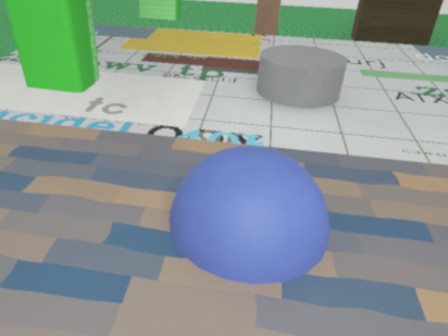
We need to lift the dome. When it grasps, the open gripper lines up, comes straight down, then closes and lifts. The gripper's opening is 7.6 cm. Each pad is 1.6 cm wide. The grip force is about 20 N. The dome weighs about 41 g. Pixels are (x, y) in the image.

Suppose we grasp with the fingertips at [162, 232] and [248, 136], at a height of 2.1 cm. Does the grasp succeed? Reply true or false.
false
